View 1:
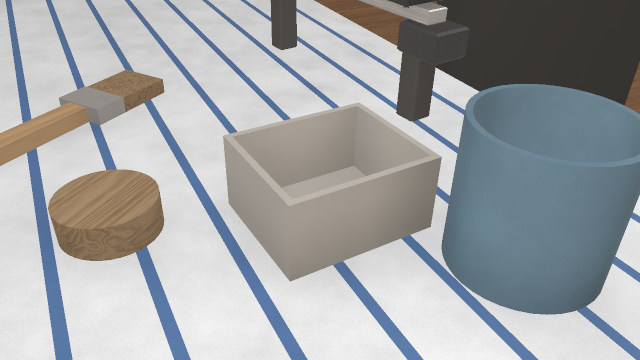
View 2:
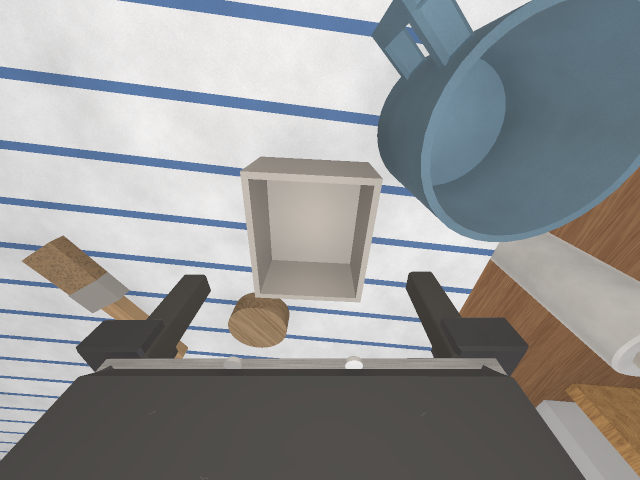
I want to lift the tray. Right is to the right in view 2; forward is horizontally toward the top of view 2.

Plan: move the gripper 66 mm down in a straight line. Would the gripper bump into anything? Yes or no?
No
